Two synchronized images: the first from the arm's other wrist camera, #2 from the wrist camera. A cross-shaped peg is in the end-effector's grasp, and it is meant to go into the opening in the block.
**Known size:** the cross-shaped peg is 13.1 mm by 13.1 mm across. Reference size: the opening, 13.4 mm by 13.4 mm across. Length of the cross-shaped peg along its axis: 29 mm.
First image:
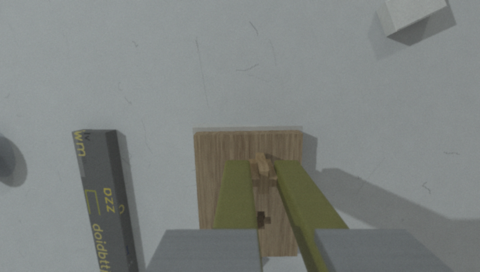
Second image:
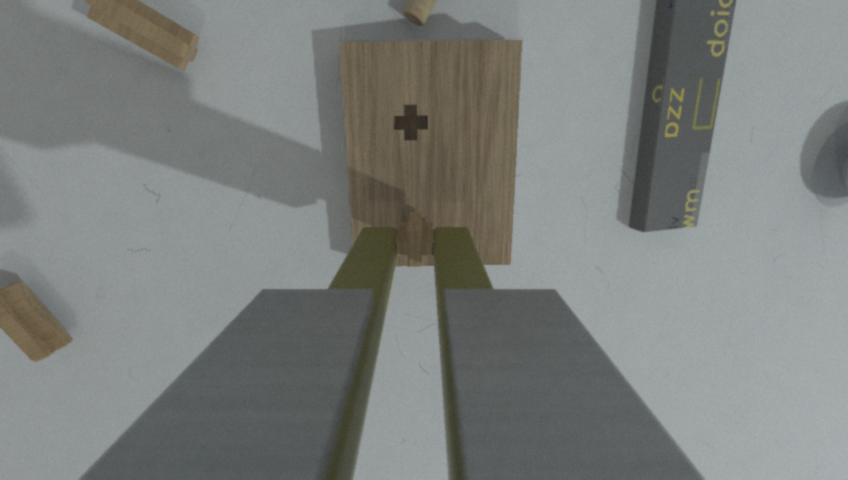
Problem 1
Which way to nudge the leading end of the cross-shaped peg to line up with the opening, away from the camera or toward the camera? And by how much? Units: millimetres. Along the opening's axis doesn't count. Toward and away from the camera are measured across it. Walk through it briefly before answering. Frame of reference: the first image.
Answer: Tip at (259, 162), opening at (261, 220)
Gap along the axis ≈ 1.7 mm
Pushed straight in, it lands at (259, 161)
Its miss has a component of 58.2 px toward the camera
Scale that way ≈ 1.42 px/mm
Offset = 58.2 / 1.42 = 41.0 mm
Answer: 41.0 mm away
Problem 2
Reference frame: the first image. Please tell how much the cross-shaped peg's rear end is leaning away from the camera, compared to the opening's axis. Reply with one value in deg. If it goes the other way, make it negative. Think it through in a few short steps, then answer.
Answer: Tip at (259, 162)
20 mm back along its center line: (262, 175)
If it were straight, that would be at (262, 175)
The difference has a component of 0.0 px away from the camera
At about 1.76 px/mm, that's 0.0 / 1.76 = 0.0 mm
Its rear end leans asin(0.0 / 20) = 0° that way
Answer: 0
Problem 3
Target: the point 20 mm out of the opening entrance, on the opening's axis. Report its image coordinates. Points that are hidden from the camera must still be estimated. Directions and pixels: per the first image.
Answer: (264, 240)
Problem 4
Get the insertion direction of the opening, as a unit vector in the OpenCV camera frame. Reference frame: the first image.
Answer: [0.00, -0.22, 0.97]
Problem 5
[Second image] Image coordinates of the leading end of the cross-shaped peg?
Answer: (416, 227)
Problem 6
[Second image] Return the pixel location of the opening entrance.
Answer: (410, 122)
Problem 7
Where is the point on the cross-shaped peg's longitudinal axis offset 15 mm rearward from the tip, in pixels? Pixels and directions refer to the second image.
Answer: (415, 237)
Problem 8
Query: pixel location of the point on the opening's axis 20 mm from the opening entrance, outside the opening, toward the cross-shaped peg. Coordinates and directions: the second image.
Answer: (408, 122)
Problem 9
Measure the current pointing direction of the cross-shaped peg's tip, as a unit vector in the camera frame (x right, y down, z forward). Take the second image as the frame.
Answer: [0.00, -0.29, 0.96]
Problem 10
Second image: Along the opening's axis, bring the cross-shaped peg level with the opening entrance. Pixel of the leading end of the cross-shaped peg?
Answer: (416, 226)
